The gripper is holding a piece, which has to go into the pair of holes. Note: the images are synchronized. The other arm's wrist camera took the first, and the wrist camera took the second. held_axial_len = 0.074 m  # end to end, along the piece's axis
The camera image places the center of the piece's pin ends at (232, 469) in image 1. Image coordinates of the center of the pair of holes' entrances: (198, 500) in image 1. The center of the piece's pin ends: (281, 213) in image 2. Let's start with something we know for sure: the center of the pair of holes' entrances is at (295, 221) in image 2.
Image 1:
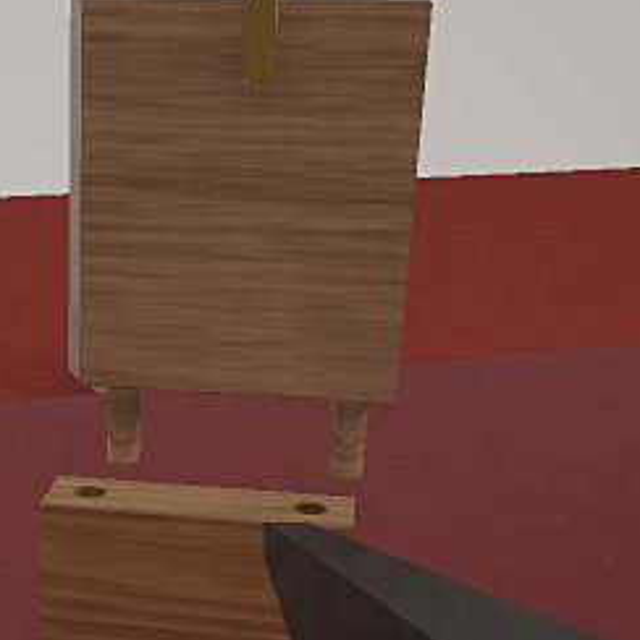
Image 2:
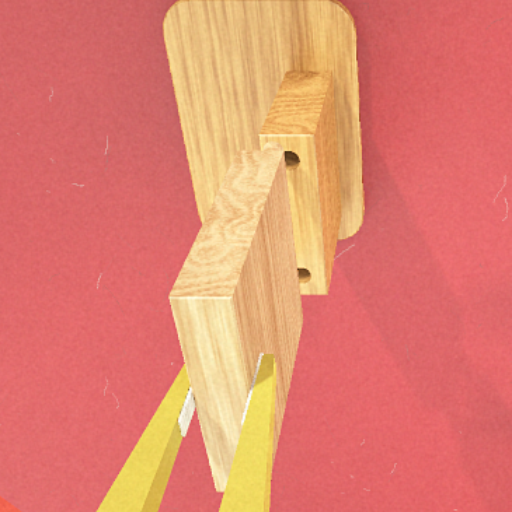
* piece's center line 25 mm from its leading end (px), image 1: (240, 323)
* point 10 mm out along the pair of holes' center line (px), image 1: (200, 443)
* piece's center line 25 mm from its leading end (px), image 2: (266, 263)
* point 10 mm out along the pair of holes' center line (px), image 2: (290, 239)
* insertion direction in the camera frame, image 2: [0.00, -0.59, 0.81]
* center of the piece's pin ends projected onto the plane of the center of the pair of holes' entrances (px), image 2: (284, 204)
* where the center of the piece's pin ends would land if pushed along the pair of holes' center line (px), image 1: (231, 497)

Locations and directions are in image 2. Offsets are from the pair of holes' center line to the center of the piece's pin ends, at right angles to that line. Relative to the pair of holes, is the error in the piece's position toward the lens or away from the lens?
Toward the lens

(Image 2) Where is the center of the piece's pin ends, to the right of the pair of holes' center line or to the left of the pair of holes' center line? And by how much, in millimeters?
4.2 mm left
